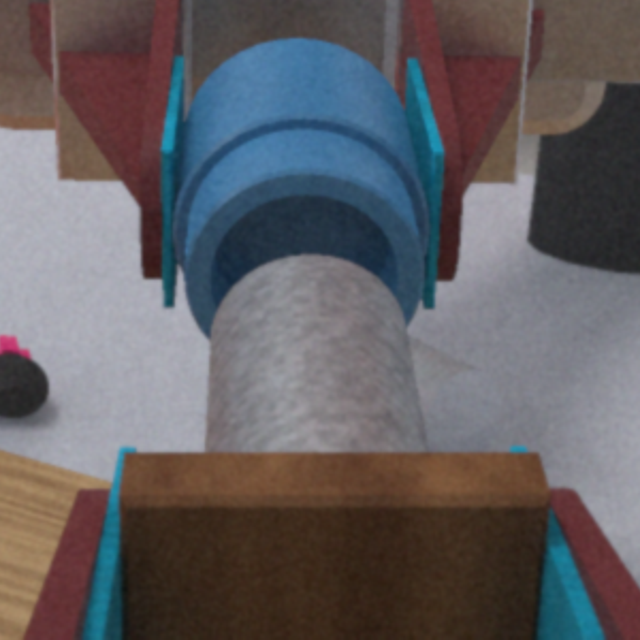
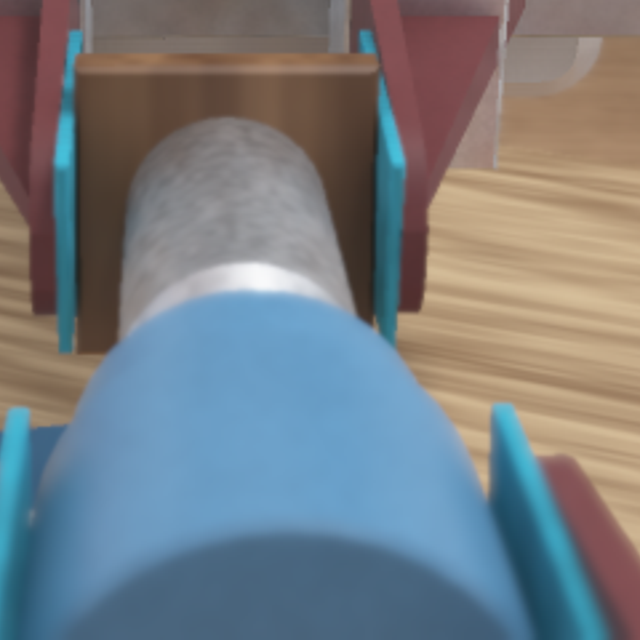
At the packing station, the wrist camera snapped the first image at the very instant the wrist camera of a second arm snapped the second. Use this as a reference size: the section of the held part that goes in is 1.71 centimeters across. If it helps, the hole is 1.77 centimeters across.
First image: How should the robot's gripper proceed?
It's lined up and straight, so slide it straight in.
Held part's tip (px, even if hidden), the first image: (308, 330)
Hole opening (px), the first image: (304, 279)
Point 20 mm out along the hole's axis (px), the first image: (312, 400)
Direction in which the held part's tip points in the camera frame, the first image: [-0.04, -0.36, 0.93]
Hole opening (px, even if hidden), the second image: (251, 460)
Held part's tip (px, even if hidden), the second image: (244, 396)
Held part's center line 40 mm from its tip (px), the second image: (224, 197)
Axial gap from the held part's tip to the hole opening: 0.0092 m
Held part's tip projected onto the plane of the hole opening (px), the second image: (250, 460)
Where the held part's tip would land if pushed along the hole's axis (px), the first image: (304, 279)
